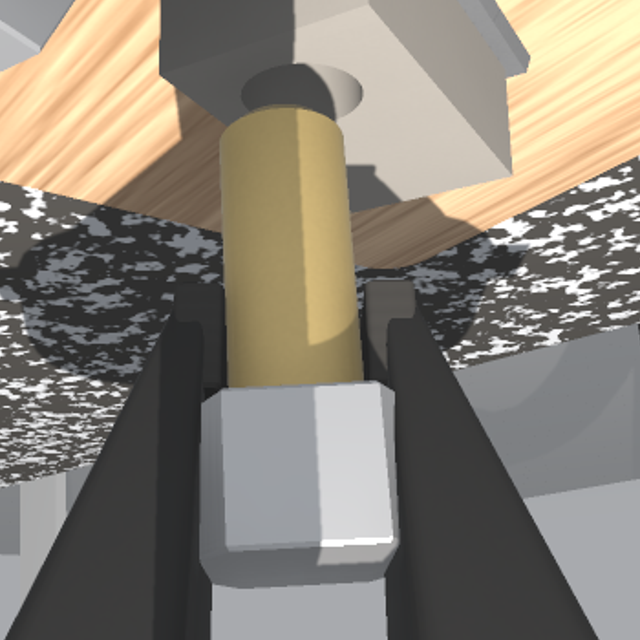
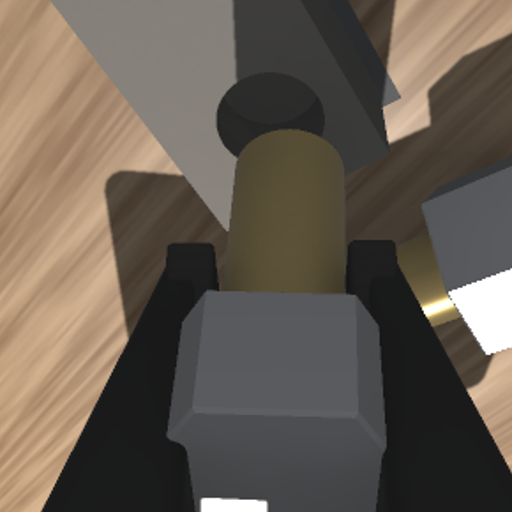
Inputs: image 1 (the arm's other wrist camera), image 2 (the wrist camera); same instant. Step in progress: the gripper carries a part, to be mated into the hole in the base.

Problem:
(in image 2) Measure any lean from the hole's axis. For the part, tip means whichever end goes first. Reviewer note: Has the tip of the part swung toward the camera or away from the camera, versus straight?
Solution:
The tip has swung 5° toward the camera.
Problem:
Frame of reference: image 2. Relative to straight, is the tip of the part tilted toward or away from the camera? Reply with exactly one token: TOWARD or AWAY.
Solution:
TOWARD
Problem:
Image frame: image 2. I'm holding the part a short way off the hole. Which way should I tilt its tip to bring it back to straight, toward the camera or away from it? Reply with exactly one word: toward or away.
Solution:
away
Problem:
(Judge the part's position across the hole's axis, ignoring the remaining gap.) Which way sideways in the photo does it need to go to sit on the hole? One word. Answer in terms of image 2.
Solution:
left
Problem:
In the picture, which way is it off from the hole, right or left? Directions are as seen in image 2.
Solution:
right
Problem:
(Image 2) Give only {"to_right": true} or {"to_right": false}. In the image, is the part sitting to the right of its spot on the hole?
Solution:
{"to_right": true}
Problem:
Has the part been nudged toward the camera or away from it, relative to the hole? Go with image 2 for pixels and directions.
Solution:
Away from it
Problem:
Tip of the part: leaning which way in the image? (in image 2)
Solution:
Right
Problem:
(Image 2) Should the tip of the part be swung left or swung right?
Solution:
It should be swung left.
